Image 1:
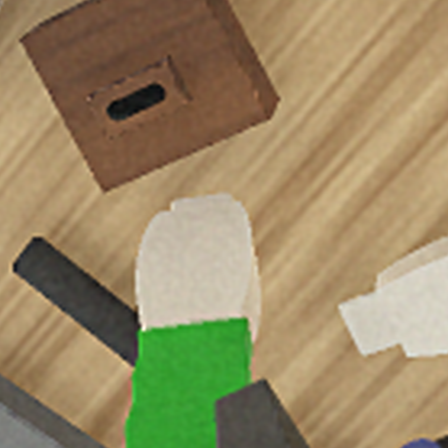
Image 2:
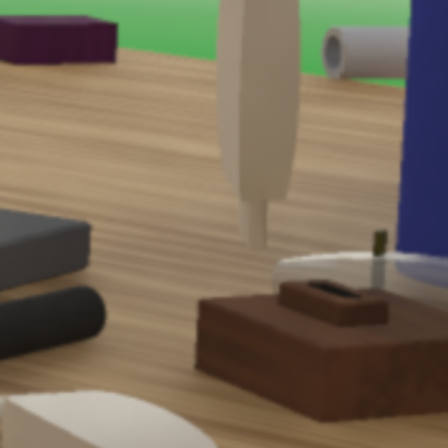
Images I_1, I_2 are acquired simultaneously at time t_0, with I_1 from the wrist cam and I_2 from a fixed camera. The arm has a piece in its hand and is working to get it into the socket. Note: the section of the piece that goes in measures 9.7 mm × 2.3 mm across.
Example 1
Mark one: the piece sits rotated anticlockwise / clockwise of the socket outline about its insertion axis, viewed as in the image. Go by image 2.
clockwise
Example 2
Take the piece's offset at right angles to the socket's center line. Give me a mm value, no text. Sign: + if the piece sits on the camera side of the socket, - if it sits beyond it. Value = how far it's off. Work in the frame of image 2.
14
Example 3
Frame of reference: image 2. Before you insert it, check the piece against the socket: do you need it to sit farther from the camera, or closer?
Farther
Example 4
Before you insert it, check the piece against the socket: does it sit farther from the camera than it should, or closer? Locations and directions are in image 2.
Closer
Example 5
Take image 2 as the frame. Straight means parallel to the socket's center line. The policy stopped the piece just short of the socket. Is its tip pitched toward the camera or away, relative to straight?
Its tip is pitched away from the camera.
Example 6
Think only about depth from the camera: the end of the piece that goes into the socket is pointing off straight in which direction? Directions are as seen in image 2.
Away from the camera
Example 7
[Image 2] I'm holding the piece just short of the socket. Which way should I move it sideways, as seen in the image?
Right.
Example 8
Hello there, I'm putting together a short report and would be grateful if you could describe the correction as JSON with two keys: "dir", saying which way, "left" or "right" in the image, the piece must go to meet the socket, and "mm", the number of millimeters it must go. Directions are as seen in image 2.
{"dir": "right", "mm": 11}
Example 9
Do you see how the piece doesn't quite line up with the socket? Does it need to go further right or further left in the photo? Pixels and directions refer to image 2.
It needs to go further right.
